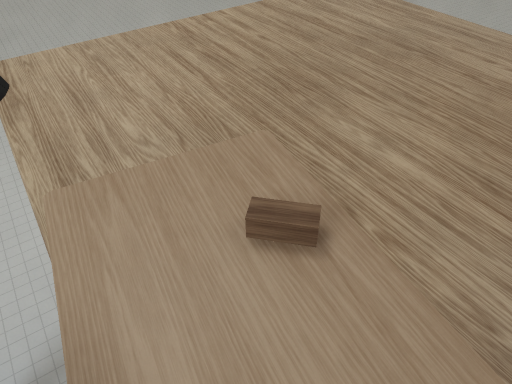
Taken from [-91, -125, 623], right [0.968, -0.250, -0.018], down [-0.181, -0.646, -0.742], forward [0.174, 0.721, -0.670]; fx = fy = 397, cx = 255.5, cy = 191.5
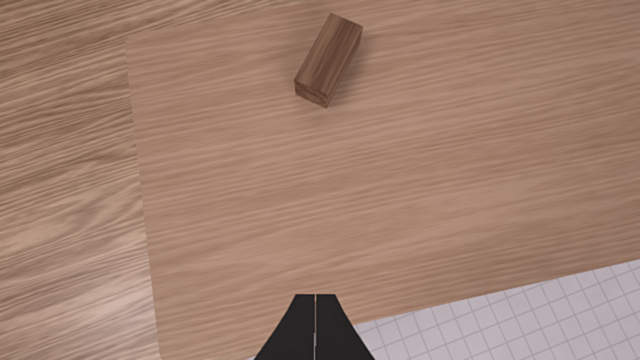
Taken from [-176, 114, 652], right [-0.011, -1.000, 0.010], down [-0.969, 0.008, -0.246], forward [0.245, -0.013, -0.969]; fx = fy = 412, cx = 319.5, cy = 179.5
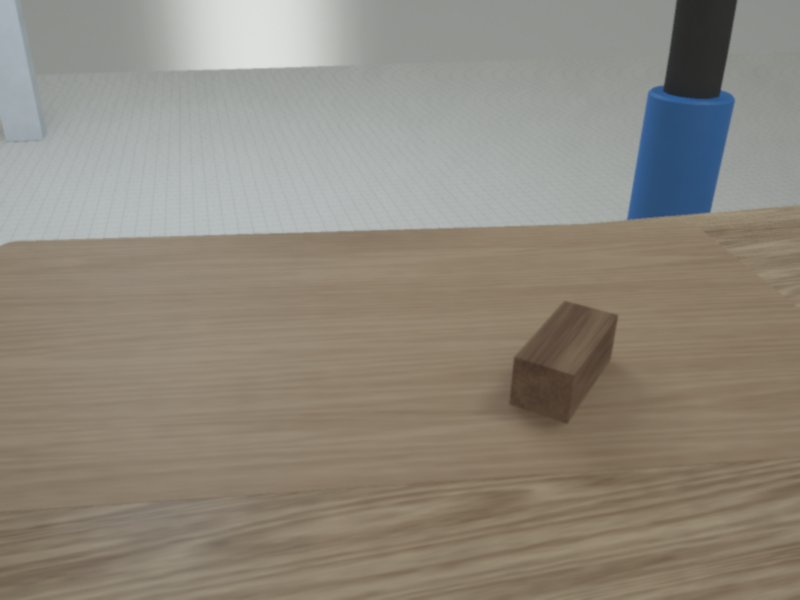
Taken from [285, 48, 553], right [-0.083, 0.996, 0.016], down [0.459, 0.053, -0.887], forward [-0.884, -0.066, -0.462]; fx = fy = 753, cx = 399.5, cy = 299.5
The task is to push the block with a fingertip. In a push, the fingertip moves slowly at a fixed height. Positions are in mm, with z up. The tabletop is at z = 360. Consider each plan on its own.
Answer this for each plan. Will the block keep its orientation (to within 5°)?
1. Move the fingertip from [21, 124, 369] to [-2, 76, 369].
No
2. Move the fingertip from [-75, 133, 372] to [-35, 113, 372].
Yes
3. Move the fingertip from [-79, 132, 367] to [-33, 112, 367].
Yes
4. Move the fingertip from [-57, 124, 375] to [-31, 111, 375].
Yes
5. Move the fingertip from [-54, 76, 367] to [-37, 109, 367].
No
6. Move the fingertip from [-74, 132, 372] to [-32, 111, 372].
Yes
